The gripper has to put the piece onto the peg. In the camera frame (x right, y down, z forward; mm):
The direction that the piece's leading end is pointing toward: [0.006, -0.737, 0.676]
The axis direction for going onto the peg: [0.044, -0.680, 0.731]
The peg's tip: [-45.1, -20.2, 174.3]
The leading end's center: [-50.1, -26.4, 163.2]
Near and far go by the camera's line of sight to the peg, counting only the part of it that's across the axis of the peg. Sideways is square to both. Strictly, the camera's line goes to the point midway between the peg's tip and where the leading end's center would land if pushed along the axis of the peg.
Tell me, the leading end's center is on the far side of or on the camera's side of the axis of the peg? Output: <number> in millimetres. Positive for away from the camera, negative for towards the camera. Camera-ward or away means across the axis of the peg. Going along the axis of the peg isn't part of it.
-8.3

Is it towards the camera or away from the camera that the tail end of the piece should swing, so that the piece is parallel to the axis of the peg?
towards

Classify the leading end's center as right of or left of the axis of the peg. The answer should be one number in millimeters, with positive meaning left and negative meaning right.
+10.1

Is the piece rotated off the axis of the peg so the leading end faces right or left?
left
